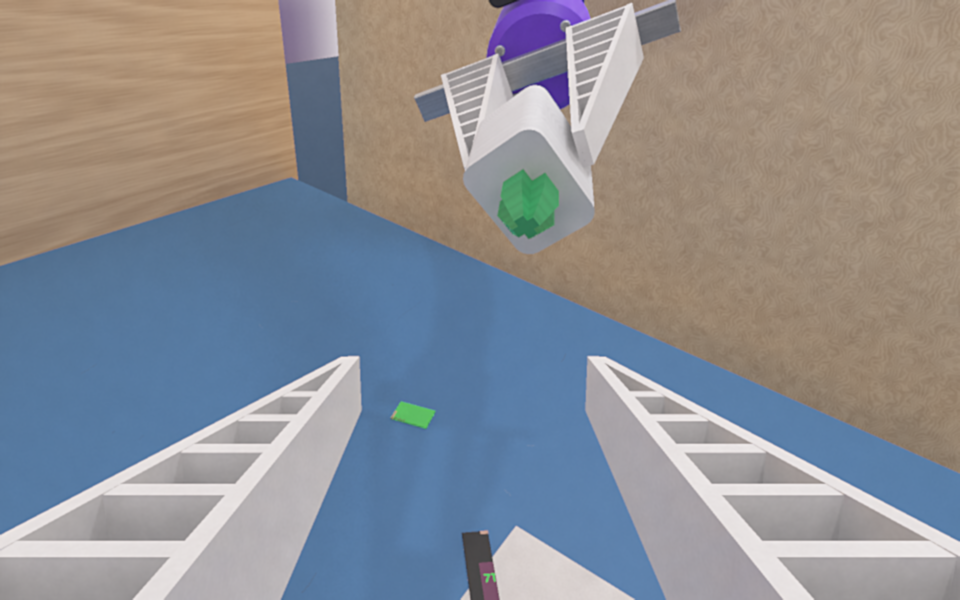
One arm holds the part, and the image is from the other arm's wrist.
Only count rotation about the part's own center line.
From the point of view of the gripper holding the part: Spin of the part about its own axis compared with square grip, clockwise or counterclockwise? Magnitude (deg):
clockwise, 17 degrees
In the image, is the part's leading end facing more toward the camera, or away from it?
toward
